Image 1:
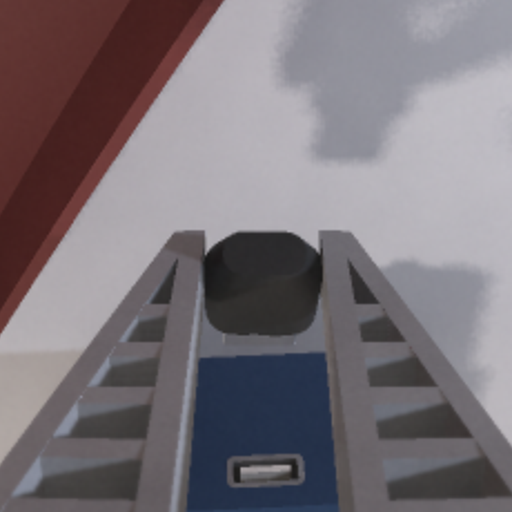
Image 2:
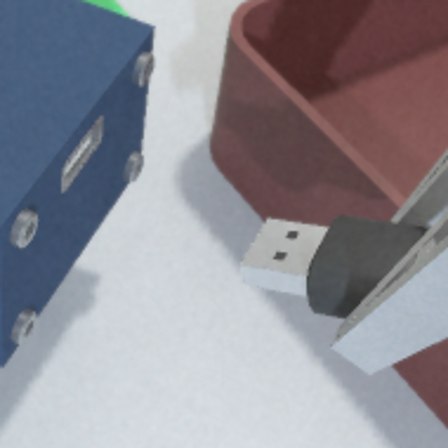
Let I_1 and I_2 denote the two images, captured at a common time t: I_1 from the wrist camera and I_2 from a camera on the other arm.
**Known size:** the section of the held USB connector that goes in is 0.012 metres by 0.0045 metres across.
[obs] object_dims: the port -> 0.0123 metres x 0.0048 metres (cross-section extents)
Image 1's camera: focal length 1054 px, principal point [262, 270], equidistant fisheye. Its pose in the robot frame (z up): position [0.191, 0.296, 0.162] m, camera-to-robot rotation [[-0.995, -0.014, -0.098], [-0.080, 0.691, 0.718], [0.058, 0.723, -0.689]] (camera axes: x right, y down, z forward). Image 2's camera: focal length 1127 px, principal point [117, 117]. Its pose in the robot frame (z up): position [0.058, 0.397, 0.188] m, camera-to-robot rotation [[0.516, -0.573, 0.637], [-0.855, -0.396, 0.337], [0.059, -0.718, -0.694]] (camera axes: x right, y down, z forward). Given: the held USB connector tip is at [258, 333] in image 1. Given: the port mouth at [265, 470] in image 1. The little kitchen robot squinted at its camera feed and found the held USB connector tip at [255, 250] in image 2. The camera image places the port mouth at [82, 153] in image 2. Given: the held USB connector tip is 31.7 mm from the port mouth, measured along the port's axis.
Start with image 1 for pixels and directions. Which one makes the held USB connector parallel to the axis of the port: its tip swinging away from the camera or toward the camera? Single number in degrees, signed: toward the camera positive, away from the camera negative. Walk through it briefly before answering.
If it were straight, the held USB connector would be seen about 40° from end-on
It's seen about 21° from end-on
Its back end leans 40 - 21 = 19° toward the camera, so its tip points away from the camera
=> 19
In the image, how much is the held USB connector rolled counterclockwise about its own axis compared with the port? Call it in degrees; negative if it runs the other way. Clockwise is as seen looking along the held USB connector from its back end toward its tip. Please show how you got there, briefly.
Across its tip, its midline runs from [223, 332] to [294, 333]
Matched to the port, that would run from [223, 334] to [293, 332]
So it's rolled about 3° clockwise
=> -3
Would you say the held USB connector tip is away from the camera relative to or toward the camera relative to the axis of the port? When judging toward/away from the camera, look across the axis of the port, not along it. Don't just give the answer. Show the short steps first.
Image 1: tip at [258, 333], port at [265, 470]
Image 2: tip at [255, 250], port at [82, 153]
Let g be the gap along the axis, d the offset away from image 1's camera, and s the offset to the right in image 1
s ≈ -1.2 mm
In image 1 it looks 23.1 mm out along the axis: 0.54 g + 0.84 d = 23.1
In image 2 it looks 32.0 mm out along the axis: 0.95 g + 0.21 d - 0.21 s = 32.0
Solving: g = 31.9 mm, d = 7.0 mm
=> Away
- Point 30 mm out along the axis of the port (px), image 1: [265, 372]
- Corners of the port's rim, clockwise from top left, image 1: [232, 461], [297, 458], [299, 479], [233, 483]
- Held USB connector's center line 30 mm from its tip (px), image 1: [264, 258]
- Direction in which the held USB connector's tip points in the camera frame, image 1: [-0.03, 0.41, 0.91]
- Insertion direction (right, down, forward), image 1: [0.00, 0.69, 0.72]
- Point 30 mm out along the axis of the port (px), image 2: [250, 221]
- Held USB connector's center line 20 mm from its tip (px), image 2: [375, 271]
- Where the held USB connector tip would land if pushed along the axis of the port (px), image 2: [83, 179]
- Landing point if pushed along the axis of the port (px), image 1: [259, 439]
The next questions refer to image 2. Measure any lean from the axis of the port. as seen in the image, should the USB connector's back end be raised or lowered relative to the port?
it should be lowered.
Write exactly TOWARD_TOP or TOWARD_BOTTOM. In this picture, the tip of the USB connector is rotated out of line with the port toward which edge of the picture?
TOWARD_BOTTOM
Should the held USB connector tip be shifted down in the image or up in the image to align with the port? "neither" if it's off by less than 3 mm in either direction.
Up
